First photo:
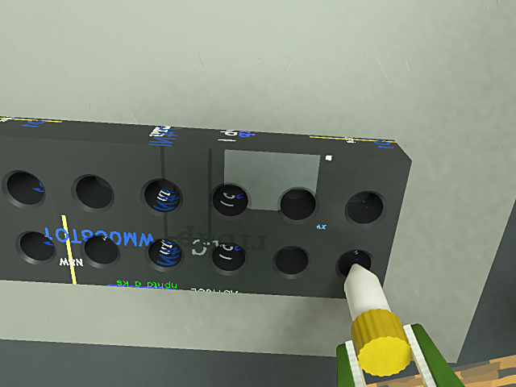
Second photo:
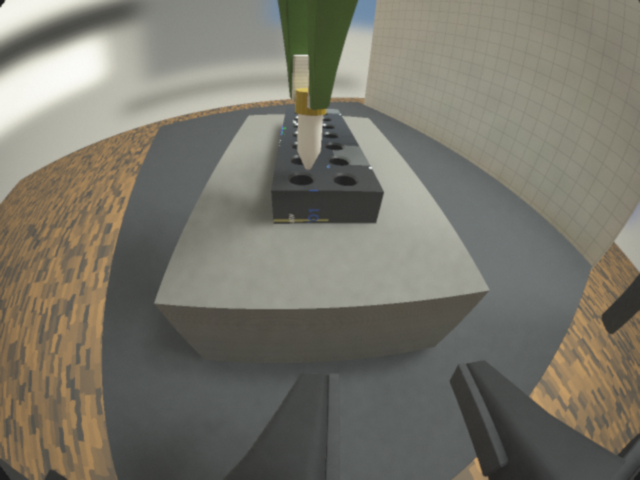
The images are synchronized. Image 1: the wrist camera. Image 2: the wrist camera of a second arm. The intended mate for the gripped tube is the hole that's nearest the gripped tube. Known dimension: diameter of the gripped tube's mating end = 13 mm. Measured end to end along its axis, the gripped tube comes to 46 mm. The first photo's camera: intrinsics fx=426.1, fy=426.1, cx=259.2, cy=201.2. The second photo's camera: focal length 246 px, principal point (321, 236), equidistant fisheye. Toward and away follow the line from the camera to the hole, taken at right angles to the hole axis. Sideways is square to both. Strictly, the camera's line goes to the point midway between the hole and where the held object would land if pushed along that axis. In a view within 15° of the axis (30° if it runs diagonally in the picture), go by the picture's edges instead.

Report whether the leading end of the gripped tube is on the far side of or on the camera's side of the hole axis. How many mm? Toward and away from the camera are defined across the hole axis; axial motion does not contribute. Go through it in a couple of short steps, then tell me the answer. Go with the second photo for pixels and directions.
The second photo: leading end at (308, 168), hole at (301, 178)
The first photo: leading end at (355, 267), hole at (355, 266)
Let g be the gap along the axis, d the offset away from the second photo's camera, and s the offset to the right in the second photo
s ≈ 3.6 mm
In the second photo it looks 6.1 mm out along the axis: 0.87 g + 0.49 d - 0.01 s = 6.1
In the first photo it looks 0.0 mm across the axis (right is positive): -0.9 d + 0.44 s = 0.0
Solving: g = 6.1 mm, d = 1.8 mm
Answer: Far side, 1.8 mm
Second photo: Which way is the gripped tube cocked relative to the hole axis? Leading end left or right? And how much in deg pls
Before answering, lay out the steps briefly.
Leading end at (308, 168)
30 mm back along its center line: (310, 119)
If it were straight, that would be at (310, 119)
The difference has a component of 0.0 px left
At about 1.9 px/mm, that's 0.0 / 1.9 = 0.0 mm
Its rear end leans asin(0.0 / 30) = 0° that way
Answer: 0°
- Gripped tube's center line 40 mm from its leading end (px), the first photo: (380, 341)
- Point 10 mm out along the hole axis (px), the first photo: (360, 281)
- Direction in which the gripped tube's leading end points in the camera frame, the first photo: [0.01, -0.44, 0.90]
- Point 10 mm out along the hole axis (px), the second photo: (302, 163)
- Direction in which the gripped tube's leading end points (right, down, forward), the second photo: [-0.07, 0.73, 0.68]
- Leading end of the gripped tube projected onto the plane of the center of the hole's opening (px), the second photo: (307, 177)
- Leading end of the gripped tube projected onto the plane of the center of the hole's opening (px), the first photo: (352, 258)
